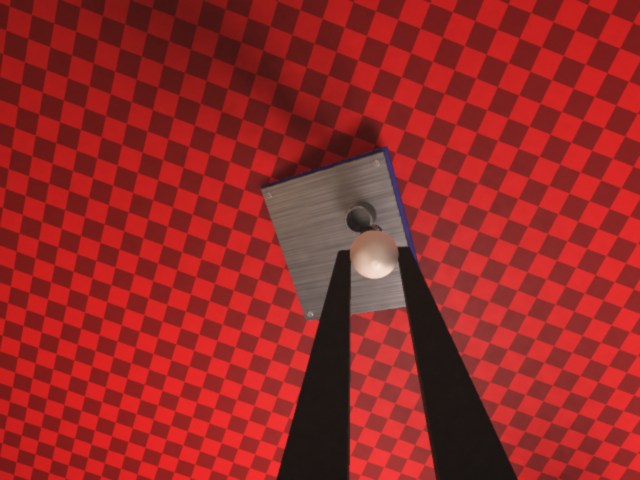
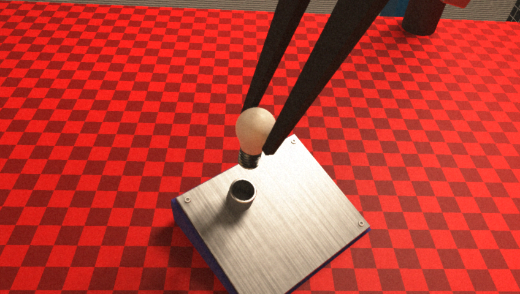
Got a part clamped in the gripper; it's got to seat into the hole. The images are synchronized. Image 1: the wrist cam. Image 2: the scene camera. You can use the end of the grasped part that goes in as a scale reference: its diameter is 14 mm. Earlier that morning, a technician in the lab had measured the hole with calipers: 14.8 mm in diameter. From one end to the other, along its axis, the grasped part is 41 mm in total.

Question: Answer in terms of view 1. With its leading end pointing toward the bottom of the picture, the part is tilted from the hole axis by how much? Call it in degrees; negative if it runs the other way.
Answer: -1
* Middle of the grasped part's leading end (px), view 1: (372,235)
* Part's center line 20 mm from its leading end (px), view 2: (253,139)
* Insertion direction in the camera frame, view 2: [-0.22, 0.51, 0.83]
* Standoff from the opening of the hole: 15.5 mm
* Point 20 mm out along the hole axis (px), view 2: (249,175)
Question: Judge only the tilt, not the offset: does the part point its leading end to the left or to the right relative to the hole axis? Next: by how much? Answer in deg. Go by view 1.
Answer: Left, 12°
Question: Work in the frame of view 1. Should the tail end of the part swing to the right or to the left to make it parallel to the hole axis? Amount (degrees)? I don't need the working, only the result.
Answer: Left, 12°
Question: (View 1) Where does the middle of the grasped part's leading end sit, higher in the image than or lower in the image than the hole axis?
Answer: Lower
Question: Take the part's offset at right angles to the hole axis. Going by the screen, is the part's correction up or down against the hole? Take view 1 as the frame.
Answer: The correction is up on the screen.
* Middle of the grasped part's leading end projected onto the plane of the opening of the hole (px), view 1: (376,228)
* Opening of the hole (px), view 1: (358,220)
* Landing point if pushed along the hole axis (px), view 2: (243,173)
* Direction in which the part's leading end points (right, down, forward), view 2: [-0.17, 0.68, 0.72]
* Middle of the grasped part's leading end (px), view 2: (248,161)
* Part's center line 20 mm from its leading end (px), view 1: (373,247)
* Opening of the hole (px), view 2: (243,190)
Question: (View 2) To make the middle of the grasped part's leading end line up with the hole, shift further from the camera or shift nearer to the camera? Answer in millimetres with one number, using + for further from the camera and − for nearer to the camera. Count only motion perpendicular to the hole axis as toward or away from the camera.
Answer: -11.4
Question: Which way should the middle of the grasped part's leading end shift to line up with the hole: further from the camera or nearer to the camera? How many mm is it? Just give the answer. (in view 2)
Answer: Nearer, 11.4 mm
